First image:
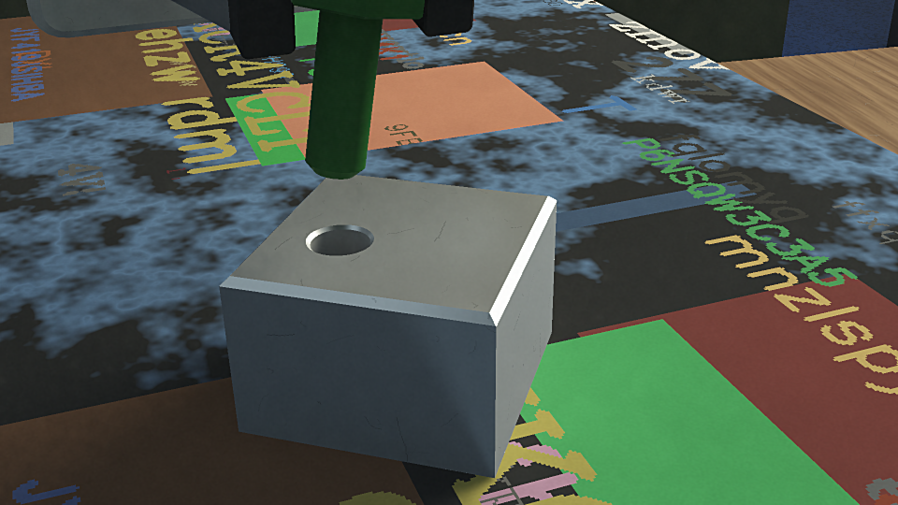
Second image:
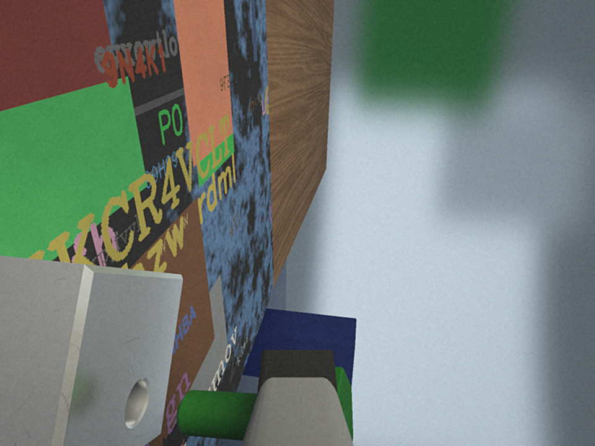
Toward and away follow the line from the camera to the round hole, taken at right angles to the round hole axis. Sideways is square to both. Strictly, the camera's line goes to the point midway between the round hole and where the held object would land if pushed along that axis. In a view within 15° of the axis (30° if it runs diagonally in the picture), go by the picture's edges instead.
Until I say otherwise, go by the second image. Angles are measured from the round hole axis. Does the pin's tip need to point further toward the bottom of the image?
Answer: No

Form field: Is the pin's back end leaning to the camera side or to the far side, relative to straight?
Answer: The back end leans 10.5° to the camera side.

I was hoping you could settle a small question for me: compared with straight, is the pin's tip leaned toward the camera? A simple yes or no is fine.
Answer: No

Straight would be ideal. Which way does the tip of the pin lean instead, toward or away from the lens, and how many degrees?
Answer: Away from the lens, 10.5°
